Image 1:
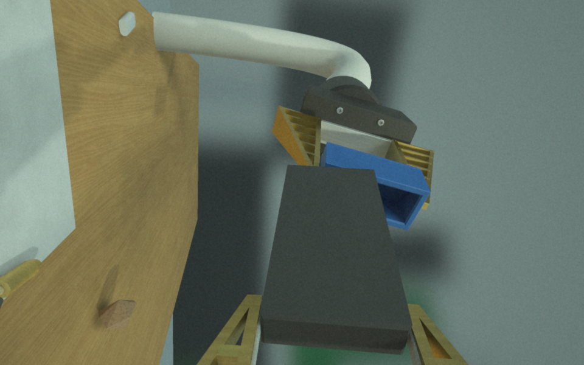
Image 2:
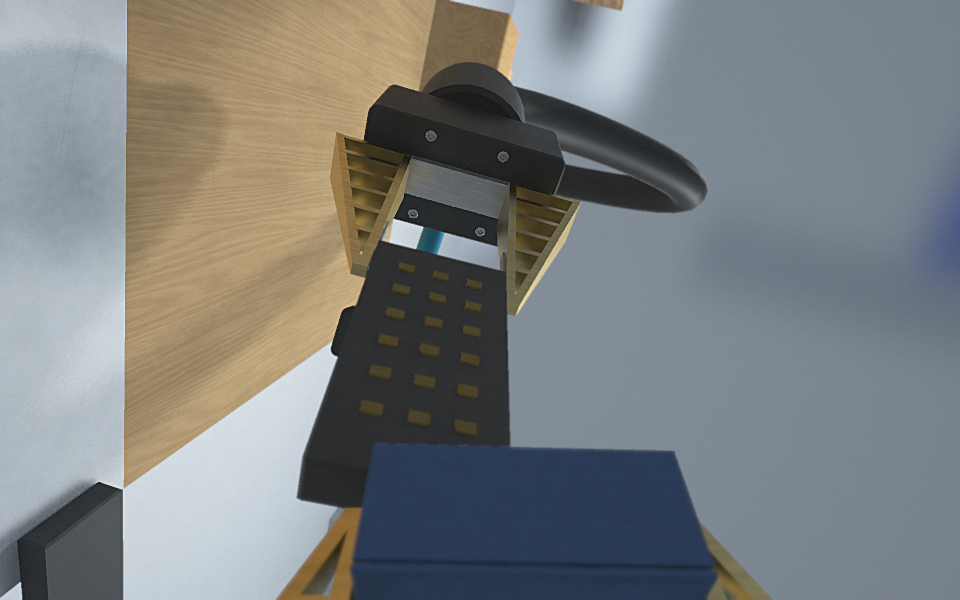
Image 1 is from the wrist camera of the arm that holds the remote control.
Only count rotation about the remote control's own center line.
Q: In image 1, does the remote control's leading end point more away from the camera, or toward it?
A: away
